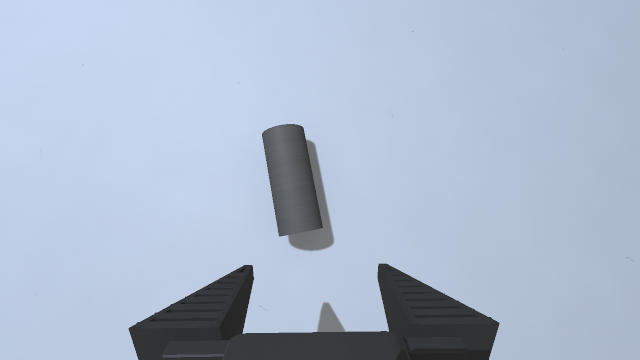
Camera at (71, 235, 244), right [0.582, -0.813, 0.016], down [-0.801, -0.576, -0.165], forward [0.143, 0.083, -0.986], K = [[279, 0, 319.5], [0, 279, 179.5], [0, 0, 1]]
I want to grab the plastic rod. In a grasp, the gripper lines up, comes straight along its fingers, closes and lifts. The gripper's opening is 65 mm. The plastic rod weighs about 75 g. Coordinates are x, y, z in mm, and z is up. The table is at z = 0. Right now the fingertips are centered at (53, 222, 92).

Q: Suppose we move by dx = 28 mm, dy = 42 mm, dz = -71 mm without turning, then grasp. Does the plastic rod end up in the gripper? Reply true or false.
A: true

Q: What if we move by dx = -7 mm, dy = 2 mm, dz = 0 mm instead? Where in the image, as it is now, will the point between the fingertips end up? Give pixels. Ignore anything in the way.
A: (304, 279)

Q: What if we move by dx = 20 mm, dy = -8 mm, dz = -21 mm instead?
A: (345, 245)

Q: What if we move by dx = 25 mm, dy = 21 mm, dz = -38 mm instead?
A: (312, 211)

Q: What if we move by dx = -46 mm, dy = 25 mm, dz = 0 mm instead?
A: (221, 318)

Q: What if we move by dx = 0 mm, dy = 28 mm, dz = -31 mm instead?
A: (280, 237)

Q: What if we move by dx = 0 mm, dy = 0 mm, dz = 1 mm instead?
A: (315, 271)
